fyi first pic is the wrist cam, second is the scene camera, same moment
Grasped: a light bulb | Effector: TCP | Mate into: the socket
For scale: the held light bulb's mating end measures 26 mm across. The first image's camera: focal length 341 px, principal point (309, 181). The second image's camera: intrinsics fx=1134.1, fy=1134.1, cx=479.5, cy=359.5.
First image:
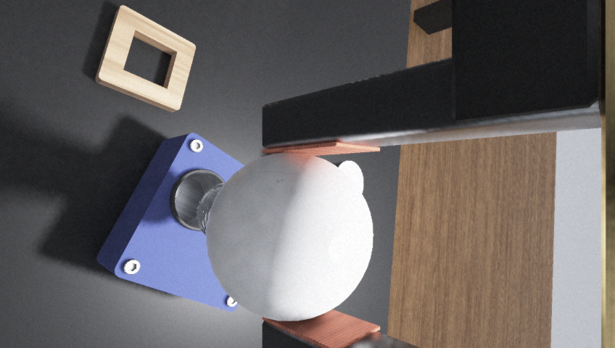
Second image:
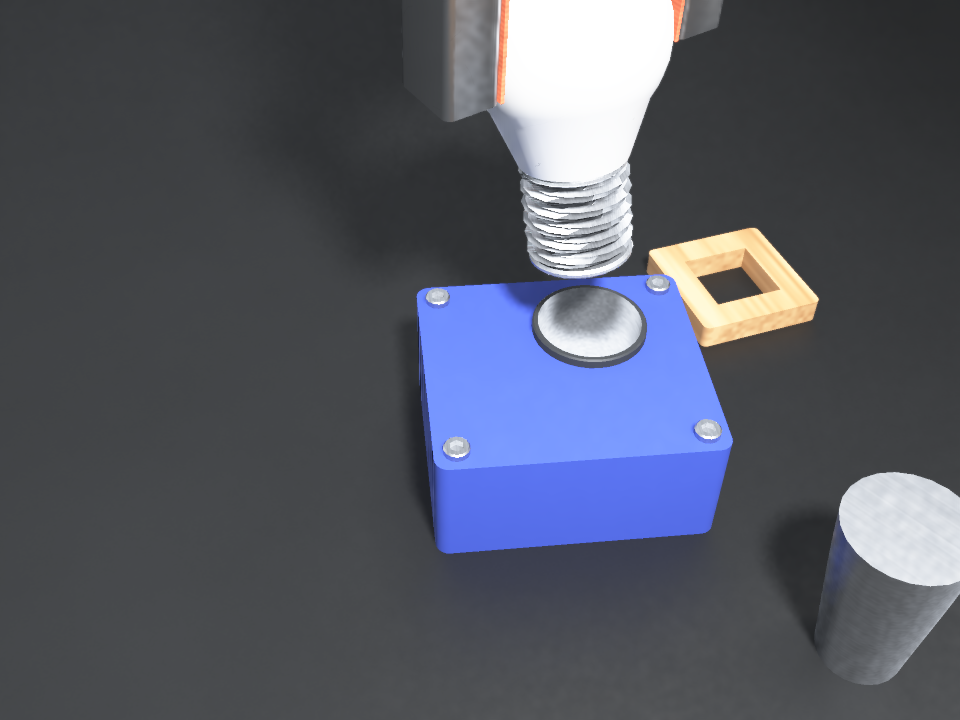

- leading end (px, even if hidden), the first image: (226, 212)
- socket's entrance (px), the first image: (202, 199)
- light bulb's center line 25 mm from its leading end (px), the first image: (249, 220)
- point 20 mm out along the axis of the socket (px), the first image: (224, 201)
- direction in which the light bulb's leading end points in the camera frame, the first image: [-0.54, -0.03, 0.84]
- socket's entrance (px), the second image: (589, 321)
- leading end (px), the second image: (580, 252)
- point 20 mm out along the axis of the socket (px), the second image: (596, 260)
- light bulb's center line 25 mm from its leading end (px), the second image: (573, 159)
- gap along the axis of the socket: 24 mm
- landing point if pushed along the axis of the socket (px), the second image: (573, 325)
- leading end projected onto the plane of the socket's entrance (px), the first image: (200, 209)
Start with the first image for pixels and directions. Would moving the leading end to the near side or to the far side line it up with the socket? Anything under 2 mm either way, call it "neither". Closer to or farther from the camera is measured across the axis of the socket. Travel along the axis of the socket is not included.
neither
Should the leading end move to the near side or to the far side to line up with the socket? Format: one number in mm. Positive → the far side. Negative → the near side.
0
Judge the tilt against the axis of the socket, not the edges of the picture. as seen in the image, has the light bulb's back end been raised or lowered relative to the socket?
it's been lowered.
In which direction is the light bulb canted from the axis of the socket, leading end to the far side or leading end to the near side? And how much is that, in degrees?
10° to the far side
